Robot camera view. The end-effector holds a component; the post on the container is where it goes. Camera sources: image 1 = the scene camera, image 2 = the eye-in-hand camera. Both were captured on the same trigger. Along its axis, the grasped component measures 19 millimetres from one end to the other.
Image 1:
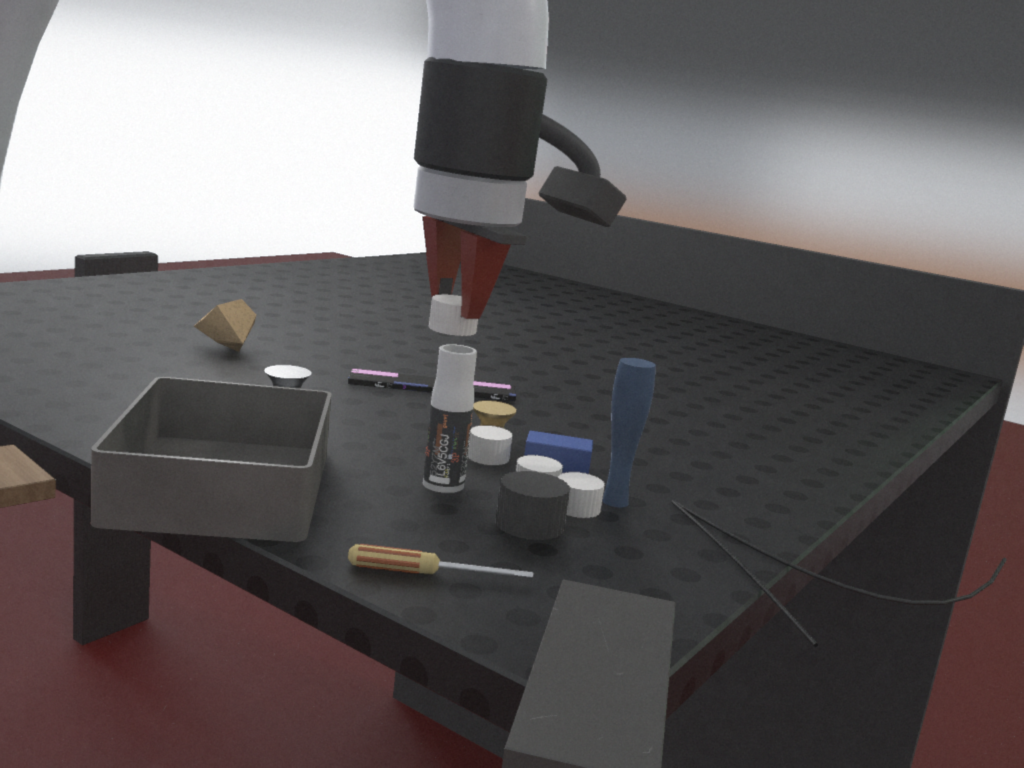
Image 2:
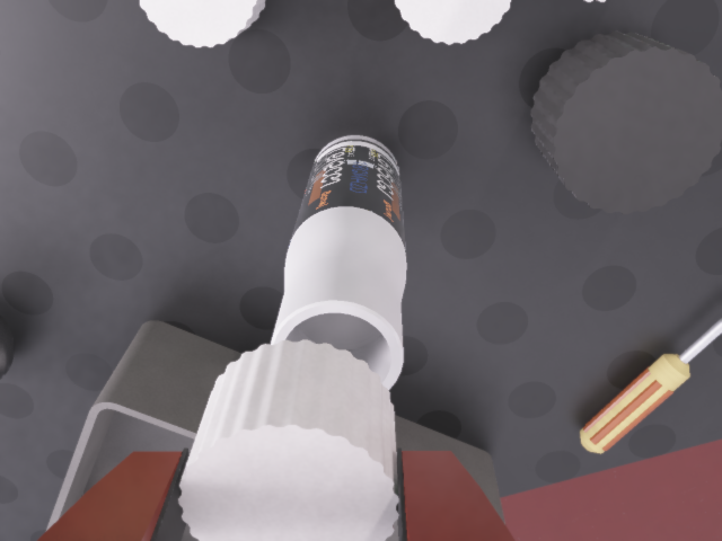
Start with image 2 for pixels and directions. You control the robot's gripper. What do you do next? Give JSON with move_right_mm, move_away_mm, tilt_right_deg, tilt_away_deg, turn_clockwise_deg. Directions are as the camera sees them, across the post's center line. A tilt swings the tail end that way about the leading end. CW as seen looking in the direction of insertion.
{"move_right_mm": 4.6, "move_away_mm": -3.7, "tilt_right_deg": -1, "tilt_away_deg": 1, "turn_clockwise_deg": 0}

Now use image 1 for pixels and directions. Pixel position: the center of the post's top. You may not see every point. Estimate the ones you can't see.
x=458, y=349

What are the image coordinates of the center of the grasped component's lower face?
x=452, y=329

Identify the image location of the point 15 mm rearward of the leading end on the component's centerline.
x=455, y=306

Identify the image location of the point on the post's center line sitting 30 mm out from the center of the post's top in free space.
x=463, y=303

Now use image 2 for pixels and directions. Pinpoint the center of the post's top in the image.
x=336, y=358

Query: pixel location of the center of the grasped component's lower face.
x=302, y=416

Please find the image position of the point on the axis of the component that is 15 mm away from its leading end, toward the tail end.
x=292, y=485

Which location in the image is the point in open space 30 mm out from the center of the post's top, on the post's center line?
x=322, y=489

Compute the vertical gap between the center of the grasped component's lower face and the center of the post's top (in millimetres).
12 mm

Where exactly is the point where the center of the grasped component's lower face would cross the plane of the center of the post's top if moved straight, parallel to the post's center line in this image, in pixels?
x=309, y=371

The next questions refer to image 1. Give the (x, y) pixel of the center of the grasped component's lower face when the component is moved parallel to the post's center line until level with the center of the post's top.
x=450, y=347
